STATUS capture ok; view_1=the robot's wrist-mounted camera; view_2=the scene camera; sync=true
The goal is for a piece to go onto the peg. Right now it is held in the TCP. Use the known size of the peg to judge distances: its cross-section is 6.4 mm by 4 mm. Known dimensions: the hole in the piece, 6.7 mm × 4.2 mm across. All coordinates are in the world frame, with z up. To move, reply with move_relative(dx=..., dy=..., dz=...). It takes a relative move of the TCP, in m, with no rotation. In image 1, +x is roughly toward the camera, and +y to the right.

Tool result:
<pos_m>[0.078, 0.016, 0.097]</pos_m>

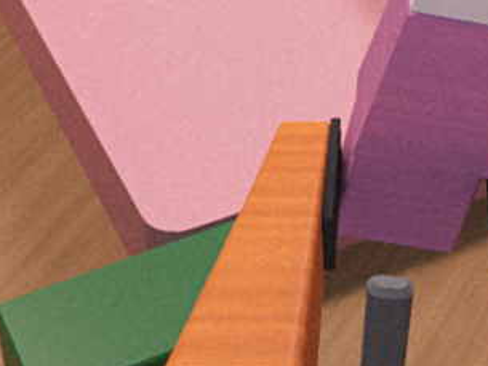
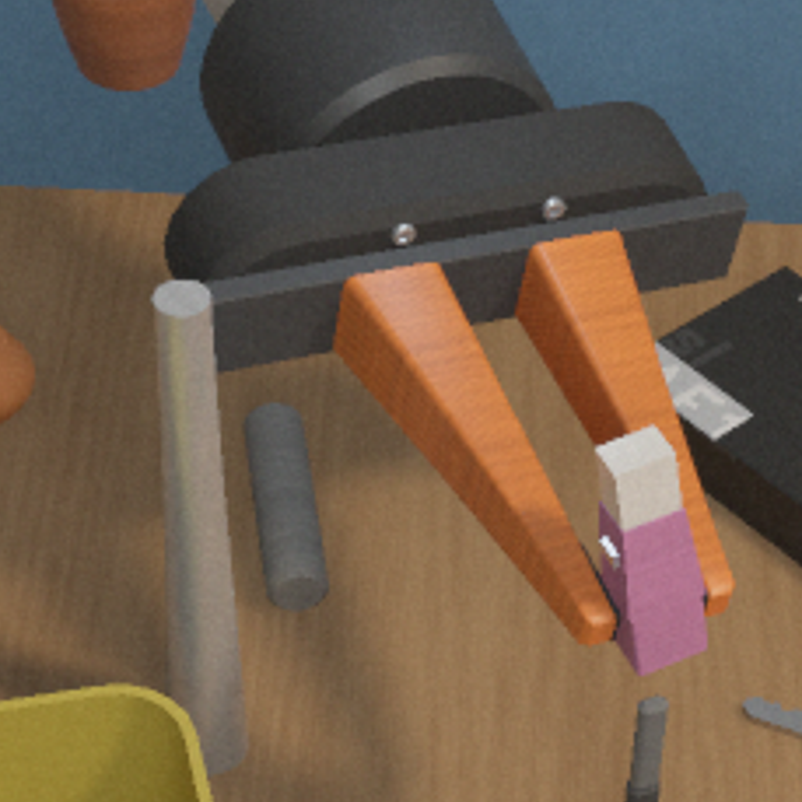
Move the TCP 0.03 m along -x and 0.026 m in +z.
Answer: move_relative(dx=-0.030, dy=0.000, dz=0.026)
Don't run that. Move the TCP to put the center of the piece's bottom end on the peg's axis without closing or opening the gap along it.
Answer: move_relative(dx=-0.001, dy=0.001, dz=0.000)
